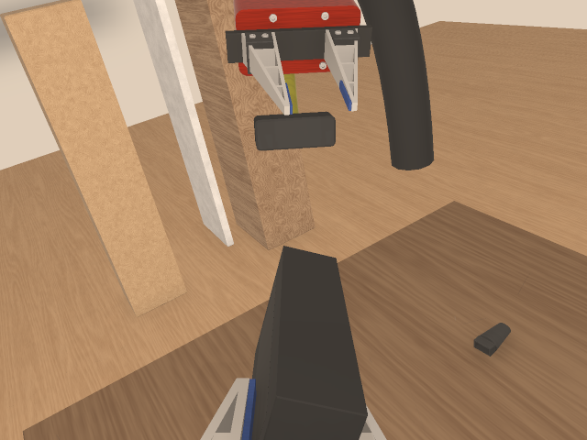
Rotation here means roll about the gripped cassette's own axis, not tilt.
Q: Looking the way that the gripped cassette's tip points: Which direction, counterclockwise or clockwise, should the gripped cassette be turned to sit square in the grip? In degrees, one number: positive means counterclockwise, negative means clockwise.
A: 14.2
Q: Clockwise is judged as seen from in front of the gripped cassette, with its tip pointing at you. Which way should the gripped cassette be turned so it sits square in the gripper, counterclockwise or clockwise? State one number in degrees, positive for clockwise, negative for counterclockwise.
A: 14.2
